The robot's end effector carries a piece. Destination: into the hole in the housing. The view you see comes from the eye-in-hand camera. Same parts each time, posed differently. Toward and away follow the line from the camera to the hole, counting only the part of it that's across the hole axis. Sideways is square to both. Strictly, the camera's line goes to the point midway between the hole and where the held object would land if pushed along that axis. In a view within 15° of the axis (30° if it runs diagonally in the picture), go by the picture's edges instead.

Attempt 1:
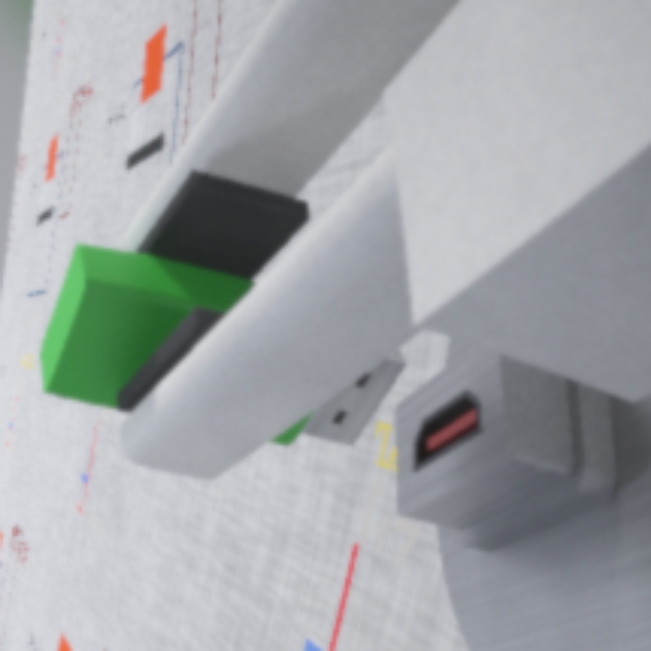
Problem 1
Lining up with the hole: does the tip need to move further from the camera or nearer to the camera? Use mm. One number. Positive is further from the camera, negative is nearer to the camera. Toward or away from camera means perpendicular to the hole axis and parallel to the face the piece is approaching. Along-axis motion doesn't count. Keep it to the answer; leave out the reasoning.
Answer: -3.4
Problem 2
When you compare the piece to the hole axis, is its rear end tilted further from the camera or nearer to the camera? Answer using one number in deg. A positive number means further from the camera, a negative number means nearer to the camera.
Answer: -4
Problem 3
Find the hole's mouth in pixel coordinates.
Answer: (445, 429)
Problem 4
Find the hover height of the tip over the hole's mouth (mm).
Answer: 8.7

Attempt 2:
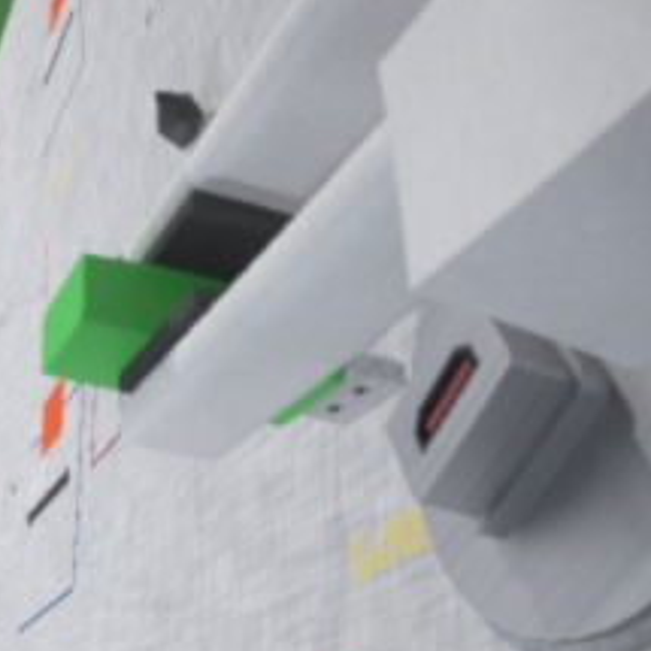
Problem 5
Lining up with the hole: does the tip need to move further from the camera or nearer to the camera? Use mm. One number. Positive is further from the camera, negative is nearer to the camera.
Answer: 2.8
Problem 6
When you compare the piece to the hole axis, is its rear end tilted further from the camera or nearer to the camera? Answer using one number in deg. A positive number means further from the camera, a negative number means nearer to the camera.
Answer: 0
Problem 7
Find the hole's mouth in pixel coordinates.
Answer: (443, 394)
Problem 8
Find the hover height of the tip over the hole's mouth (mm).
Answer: 11.8

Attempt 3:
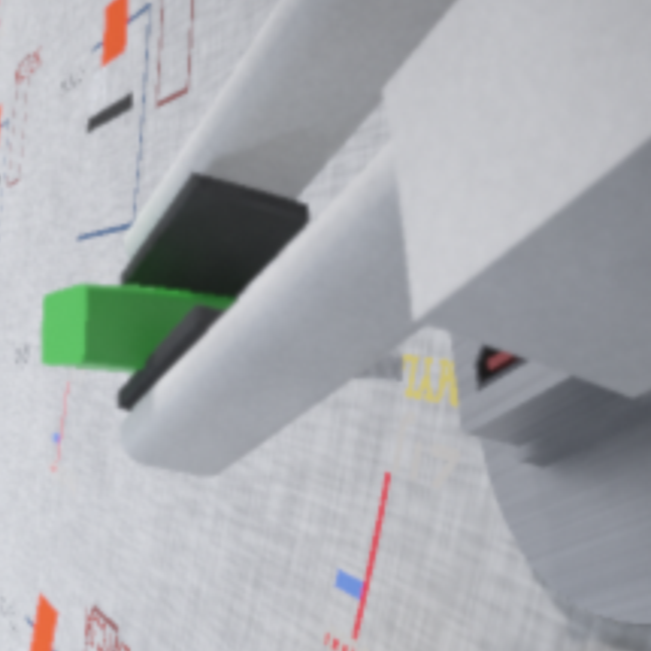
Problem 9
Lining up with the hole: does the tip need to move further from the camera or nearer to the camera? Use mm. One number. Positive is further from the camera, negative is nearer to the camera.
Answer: -1.3
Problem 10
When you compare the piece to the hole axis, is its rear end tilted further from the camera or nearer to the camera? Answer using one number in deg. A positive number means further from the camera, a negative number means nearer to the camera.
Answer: -2
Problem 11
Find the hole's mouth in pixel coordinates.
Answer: (510, 347)
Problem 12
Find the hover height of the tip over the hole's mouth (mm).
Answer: 19.8

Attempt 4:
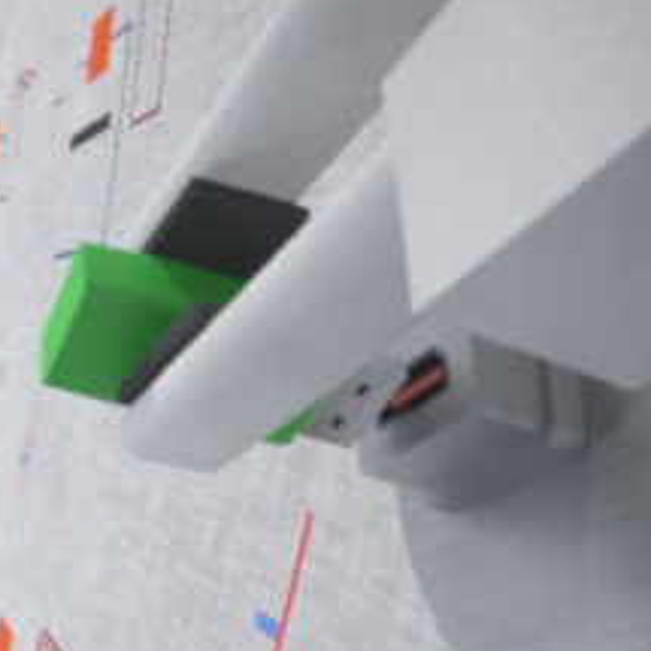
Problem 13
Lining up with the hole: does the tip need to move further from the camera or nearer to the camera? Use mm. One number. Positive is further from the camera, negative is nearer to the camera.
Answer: -2.3
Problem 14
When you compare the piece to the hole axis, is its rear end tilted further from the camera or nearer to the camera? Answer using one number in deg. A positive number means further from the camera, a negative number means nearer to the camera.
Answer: 1
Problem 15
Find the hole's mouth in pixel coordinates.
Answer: (411, 386)
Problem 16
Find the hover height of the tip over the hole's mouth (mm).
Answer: 3.1

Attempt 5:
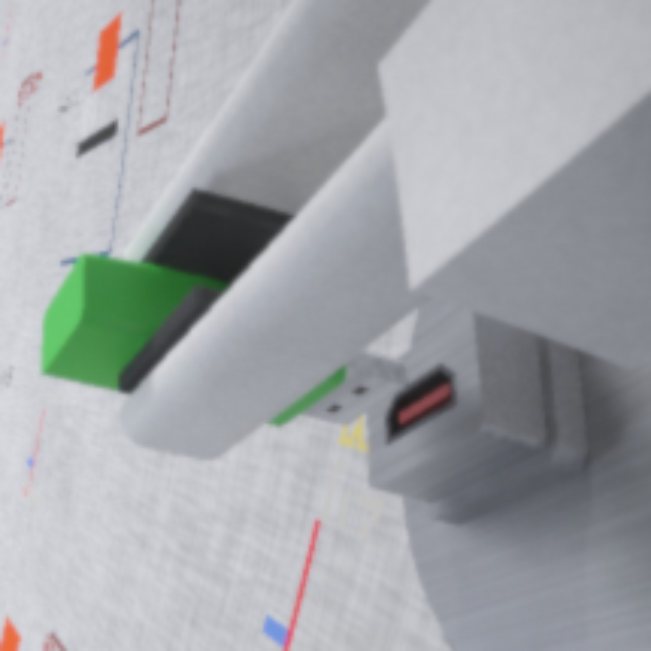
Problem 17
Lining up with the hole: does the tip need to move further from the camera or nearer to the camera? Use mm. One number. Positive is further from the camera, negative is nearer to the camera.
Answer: 0.0
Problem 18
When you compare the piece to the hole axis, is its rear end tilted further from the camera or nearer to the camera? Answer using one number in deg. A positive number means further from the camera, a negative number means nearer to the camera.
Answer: 0
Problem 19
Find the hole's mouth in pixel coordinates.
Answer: (419, 402)
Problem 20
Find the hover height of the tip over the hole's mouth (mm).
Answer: 6.5

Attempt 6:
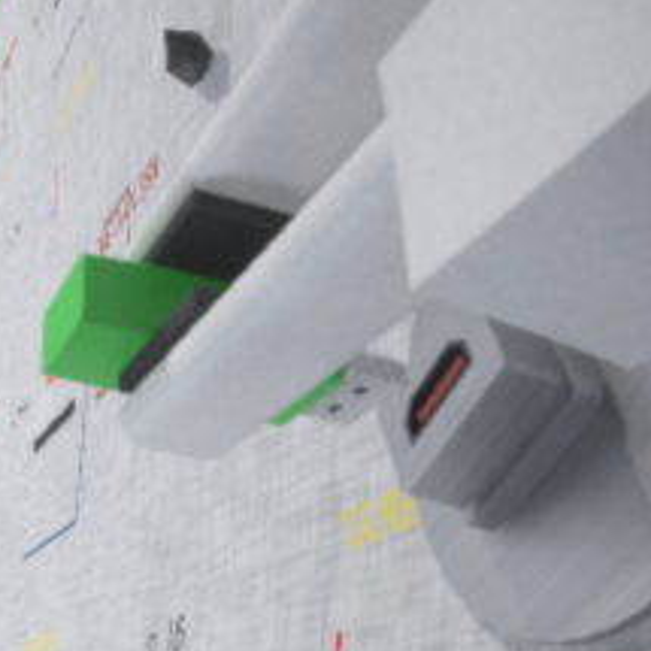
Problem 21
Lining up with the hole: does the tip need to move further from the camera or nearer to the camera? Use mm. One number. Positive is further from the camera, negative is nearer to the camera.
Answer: 2.2
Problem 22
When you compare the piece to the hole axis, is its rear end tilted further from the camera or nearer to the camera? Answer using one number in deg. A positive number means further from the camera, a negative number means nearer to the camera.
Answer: 0
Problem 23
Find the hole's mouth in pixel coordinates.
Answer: (435, 387)
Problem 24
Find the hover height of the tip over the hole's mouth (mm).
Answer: 9.9

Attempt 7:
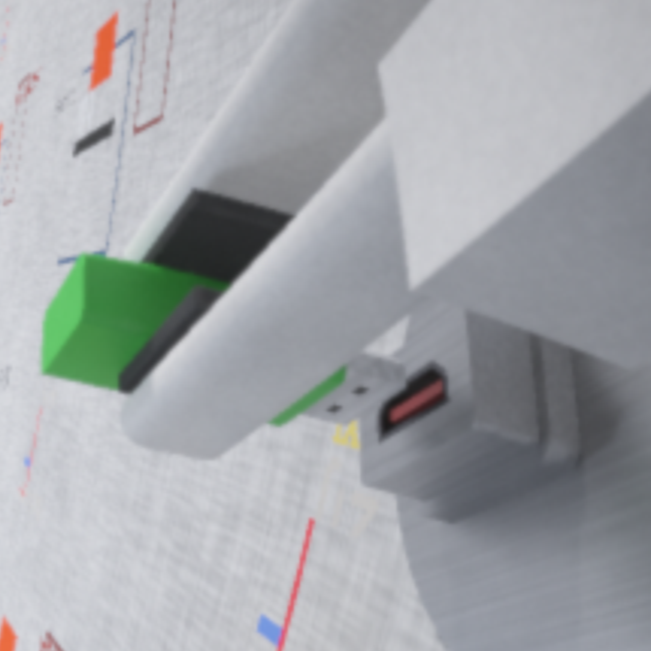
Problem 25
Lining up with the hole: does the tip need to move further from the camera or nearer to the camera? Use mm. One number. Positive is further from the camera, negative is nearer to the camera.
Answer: -0.1
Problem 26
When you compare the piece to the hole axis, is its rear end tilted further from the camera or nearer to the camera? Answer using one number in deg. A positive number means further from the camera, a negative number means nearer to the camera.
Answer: 0
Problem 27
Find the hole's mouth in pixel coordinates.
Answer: (411, 399)
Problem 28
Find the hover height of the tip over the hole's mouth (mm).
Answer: 5.2

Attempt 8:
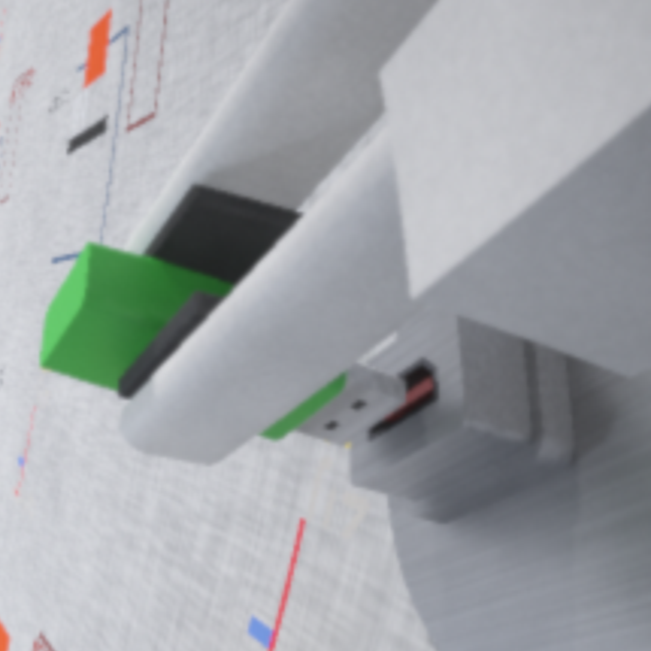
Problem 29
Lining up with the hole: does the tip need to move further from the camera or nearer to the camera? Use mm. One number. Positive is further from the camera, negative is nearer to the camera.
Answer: -1.6
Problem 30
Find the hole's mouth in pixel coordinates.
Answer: (400, 397)
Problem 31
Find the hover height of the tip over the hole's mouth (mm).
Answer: 2.4
